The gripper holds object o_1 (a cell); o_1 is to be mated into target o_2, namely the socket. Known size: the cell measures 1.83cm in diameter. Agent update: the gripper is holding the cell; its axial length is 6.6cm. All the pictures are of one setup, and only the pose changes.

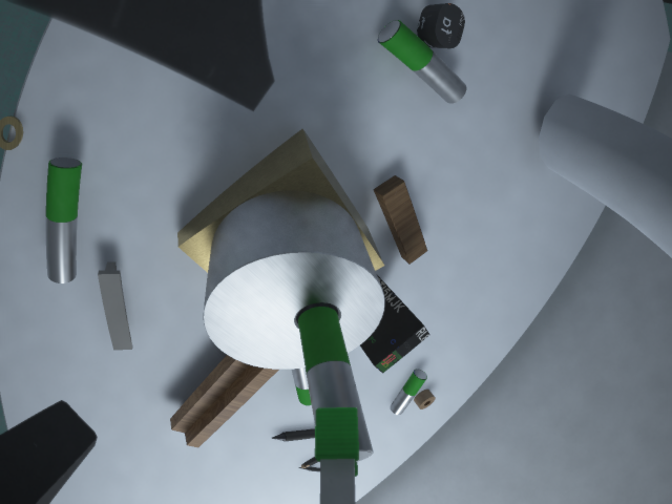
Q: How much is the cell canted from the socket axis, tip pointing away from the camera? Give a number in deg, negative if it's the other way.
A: 0.0
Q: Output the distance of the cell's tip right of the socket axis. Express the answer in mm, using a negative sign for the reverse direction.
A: 0
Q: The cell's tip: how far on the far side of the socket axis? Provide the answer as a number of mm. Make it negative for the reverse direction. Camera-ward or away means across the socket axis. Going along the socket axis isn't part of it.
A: 0
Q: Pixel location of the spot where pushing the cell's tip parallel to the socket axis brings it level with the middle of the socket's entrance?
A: (317, 318)
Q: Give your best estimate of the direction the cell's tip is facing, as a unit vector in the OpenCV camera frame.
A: [-0.19, -0.64, 0.74]

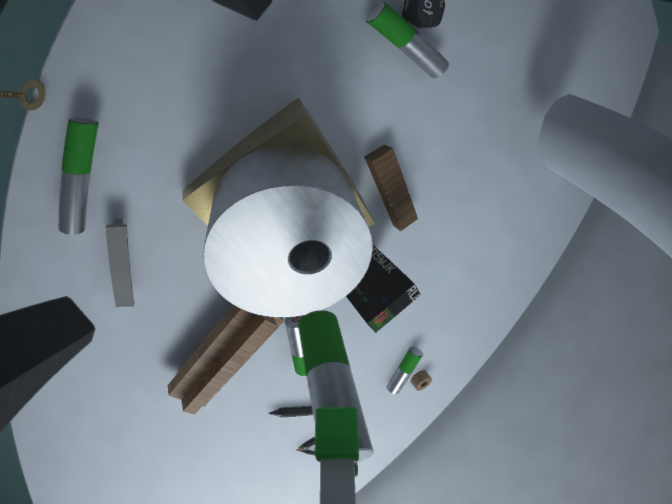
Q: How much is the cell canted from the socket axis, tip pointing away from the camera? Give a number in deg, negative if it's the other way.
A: 2.0
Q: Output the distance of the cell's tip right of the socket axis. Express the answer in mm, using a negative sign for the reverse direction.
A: -2
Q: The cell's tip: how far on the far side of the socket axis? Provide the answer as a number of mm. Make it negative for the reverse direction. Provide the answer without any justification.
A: 15
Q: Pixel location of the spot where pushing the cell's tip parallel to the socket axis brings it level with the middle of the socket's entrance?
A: (309, 281)
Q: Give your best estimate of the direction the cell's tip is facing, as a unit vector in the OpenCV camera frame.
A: [-0.19, -0.60, 0.78]

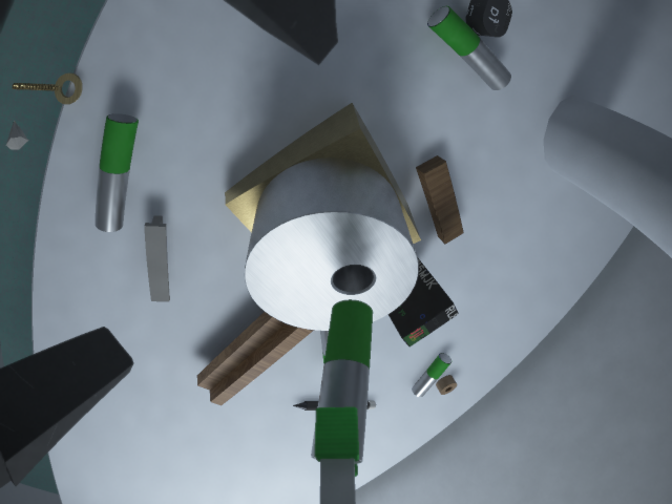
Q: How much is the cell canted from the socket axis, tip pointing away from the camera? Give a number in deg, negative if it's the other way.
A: -2.1
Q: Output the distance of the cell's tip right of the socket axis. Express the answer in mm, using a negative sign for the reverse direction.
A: -2
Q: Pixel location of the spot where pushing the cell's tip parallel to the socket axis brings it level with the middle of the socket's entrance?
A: (349, 280)
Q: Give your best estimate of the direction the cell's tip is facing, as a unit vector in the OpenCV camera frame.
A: [0.11, -0.72, 0.68]

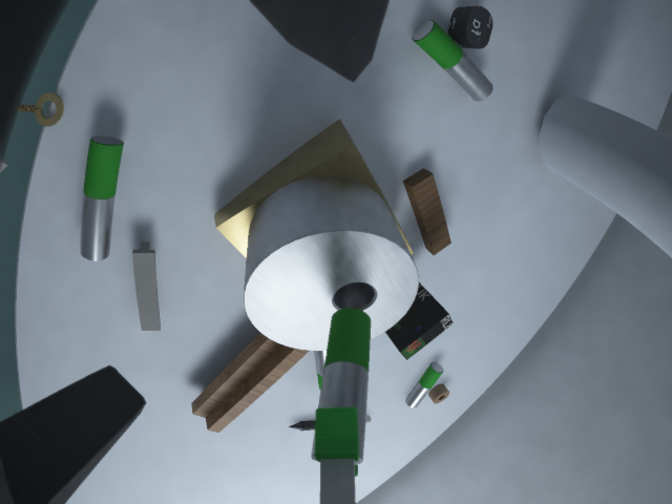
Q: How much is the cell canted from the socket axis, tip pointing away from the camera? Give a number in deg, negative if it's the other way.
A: 4.2
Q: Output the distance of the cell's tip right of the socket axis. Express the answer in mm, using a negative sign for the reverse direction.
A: -4
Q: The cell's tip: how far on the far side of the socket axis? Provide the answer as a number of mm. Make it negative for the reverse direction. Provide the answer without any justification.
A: 3
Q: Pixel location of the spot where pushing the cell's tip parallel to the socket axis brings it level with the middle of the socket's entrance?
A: (347, 303)
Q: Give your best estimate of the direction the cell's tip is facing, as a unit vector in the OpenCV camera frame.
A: [0.10, -0.63, 0.77]

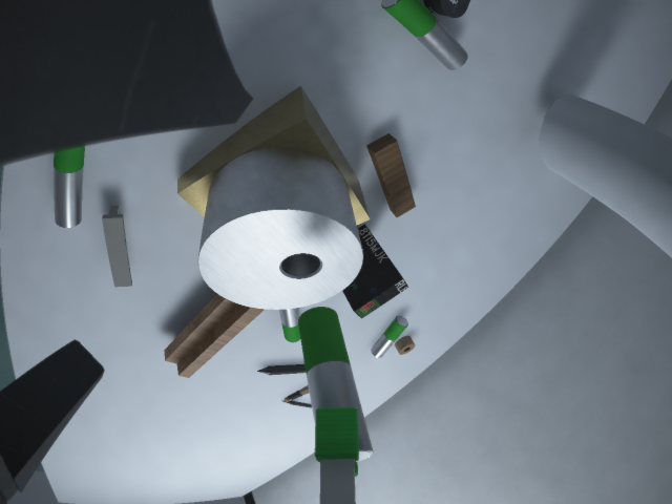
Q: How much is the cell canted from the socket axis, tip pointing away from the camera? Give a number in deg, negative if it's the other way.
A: 11.1
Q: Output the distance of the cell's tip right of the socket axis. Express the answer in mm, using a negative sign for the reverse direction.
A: 5
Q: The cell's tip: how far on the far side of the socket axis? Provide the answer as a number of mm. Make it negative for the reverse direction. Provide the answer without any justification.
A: 0
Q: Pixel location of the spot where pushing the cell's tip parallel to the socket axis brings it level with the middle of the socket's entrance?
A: (311, 265)
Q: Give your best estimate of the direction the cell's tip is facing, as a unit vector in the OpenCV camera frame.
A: [-0.19, -0.64, 0.74]
